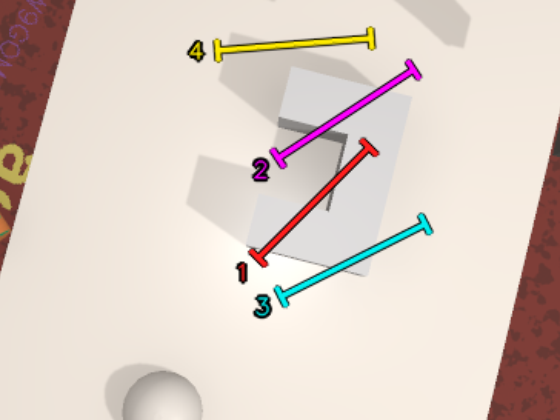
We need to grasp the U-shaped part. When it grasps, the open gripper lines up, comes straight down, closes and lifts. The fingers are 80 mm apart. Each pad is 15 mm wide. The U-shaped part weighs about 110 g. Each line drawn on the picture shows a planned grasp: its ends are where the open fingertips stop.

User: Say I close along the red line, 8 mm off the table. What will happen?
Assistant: A finger hits the U-shaped part on the way in.
